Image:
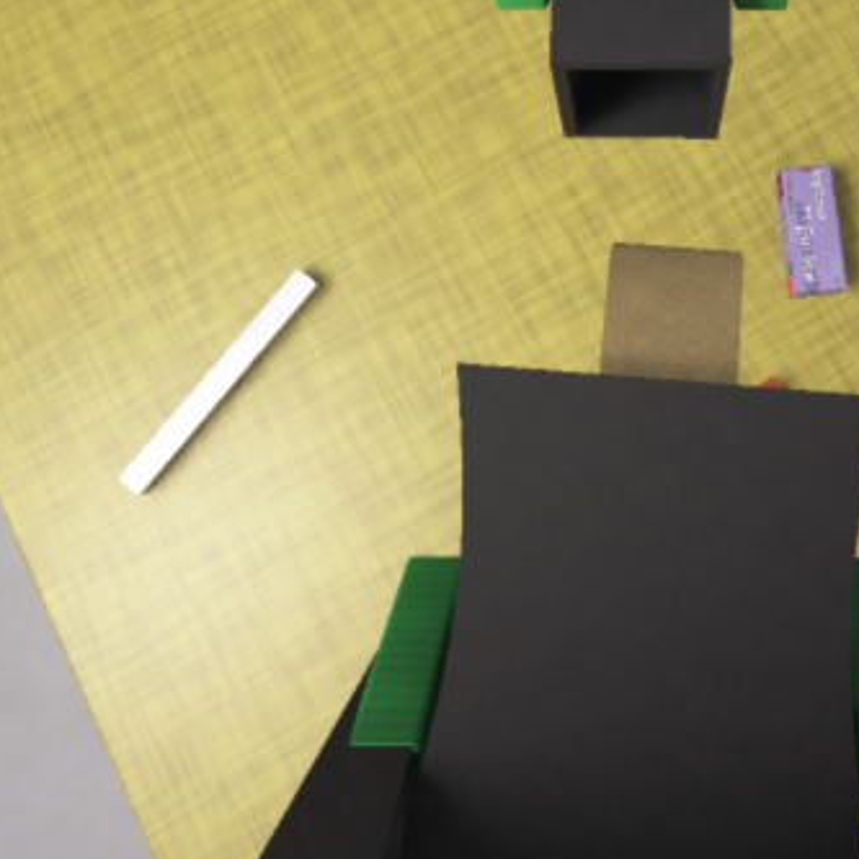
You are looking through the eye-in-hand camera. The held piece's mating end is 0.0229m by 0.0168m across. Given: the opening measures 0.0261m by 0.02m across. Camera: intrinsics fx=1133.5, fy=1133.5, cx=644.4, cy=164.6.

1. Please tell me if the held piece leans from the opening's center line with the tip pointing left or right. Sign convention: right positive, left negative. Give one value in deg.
4
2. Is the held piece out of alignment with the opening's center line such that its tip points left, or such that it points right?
right
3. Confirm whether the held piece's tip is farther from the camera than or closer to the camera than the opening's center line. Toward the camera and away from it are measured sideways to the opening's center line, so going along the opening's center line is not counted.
closer
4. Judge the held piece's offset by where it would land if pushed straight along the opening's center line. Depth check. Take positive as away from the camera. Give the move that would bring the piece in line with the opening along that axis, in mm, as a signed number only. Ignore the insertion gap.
+4.3
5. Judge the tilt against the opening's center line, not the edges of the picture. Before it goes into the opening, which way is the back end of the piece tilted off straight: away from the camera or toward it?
The back end is tilted 4° toward the camera.
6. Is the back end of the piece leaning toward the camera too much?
Yes
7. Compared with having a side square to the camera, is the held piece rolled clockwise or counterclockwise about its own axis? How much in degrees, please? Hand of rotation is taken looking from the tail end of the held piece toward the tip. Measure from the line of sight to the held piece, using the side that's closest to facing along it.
0 degrees
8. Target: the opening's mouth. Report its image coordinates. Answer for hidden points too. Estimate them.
[640, 104]
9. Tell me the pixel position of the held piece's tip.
[675, 271]
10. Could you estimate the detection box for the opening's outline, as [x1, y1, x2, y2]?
[566, 69, 714, 134]
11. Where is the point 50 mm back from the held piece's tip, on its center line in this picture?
[646, 674]
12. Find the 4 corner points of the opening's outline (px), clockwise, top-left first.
[566, 69], [714, 69], [704, 134], [577, 133]
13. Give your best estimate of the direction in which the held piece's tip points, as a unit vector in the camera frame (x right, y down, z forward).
[0.08, -0.93, 0.37]
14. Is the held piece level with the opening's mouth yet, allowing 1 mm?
no
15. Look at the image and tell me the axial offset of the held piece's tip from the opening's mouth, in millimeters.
25.8 mm
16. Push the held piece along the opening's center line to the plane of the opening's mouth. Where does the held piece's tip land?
[674, 93]
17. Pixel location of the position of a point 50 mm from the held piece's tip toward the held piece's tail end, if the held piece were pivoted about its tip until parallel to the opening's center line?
[677, 673]
